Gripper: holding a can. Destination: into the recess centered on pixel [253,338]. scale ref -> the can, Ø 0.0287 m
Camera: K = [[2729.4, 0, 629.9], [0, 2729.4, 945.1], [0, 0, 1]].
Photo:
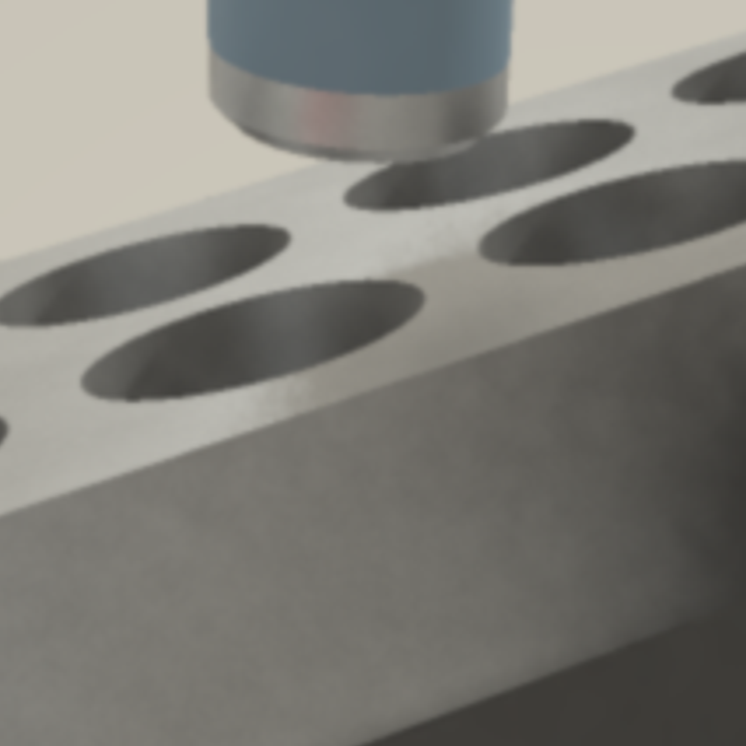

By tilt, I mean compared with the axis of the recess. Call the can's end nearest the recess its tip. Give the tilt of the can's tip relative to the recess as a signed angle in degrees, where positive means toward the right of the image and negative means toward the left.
-15°
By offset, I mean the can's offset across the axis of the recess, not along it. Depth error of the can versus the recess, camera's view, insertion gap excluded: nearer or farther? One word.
farther
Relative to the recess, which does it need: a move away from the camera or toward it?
toward
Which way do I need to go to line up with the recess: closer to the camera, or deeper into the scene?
Closer to the camera.
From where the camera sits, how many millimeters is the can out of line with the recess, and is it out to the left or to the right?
15 mm, to the right
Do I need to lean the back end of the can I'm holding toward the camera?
No.
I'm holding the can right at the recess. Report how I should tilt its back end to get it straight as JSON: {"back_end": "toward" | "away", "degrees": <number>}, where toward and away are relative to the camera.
{"back_end": "away", "degrees": 10}
